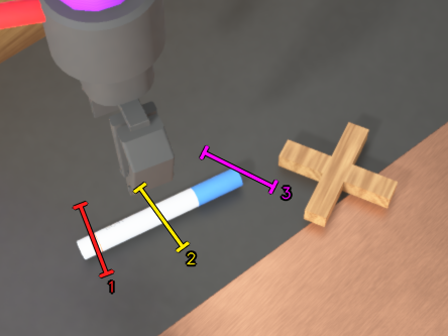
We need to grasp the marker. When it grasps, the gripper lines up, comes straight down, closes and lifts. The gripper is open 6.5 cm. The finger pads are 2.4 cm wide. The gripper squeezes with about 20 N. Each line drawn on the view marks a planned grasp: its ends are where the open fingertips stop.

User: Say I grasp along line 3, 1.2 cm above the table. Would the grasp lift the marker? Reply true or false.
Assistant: false
